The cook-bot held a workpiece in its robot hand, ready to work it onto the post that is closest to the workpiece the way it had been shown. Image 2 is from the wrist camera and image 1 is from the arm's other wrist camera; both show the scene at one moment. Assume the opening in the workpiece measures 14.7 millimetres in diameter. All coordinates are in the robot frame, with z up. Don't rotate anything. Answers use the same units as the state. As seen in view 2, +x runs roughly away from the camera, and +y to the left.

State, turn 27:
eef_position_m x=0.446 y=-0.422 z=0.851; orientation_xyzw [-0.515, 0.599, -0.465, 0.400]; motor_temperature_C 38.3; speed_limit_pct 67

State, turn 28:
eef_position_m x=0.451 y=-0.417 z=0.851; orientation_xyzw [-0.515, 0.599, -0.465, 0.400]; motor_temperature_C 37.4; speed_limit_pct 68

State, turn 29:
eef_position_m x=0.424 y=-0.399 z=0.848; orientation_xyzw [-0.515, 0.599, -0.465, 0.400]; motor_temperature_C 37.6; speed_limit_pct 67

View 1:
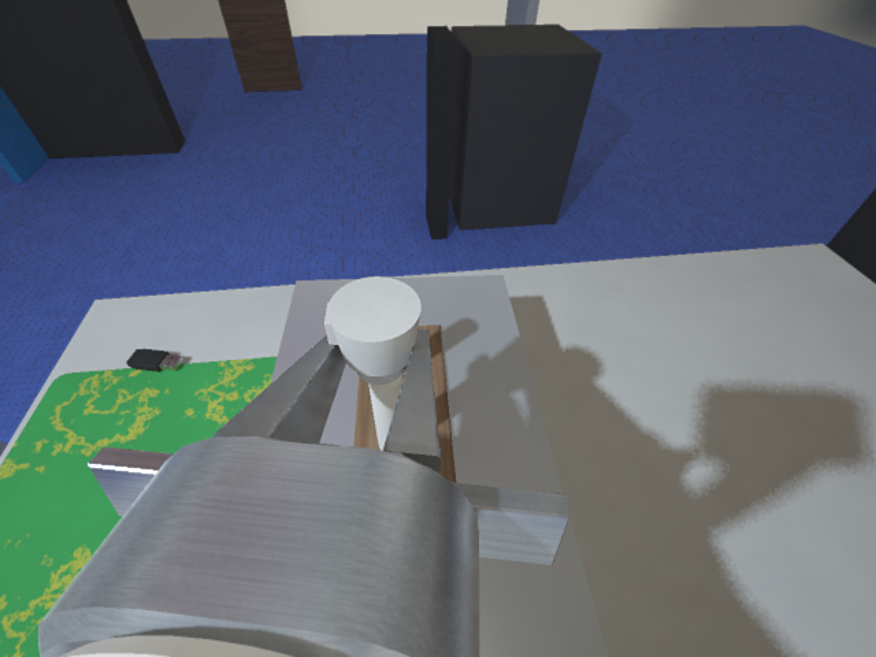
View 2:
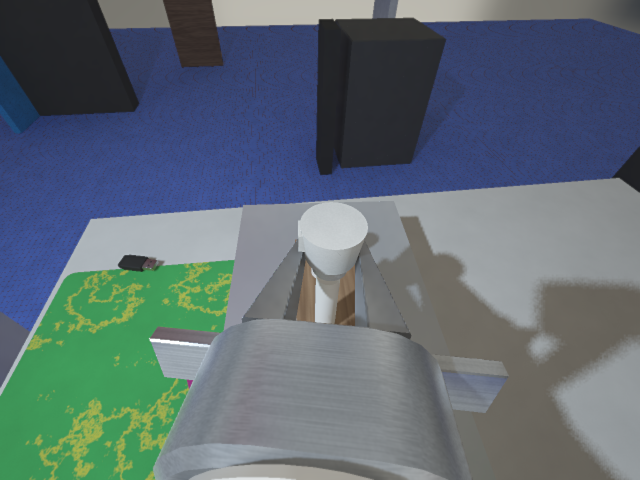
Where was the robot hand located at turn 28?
x=0.451 y=-0.417 z=0.851
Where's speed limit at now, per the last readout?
67%
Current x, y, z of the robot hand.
x=0.424 y=-0.399 z=0.848
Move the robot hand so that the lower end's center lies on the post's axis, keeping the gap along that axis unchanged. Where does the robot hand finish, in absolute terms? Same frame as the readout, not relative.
x=0.430 y=-0.399 z=0.848
